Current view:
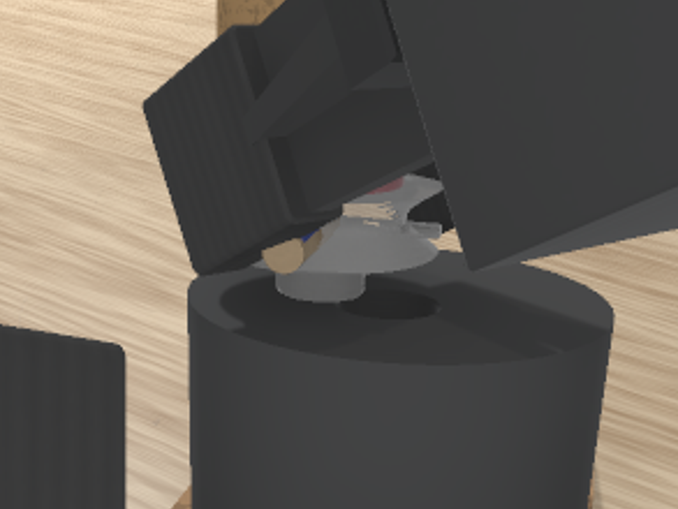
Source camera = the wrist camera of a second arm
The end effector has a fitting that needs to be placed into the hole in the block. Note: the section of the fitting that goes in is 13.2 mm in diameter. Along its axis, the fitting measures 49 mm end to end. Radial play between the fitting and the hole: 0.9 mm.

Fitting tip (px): (320, 290)
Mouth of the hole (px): (387, 303)
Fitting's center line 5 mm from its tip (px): (321, 257)
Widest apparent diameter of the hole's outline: 103 px
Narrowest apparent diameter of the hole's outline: 29 px
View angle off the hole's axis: 74.0 deg
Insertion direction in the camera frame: [-0.05, 0.91, 0.41]
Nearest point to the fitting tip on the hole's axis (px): (387, 302)
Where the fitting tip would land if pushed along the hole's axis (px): (320, 291)
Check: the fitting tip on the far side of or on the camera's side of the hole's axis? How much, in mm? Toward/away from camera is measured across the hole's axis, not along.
Far side, 5 mm
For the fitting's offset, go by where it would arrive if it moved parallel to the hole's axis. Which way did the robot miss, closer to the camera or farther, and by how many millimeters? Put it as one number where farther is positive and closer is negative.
+5 mm
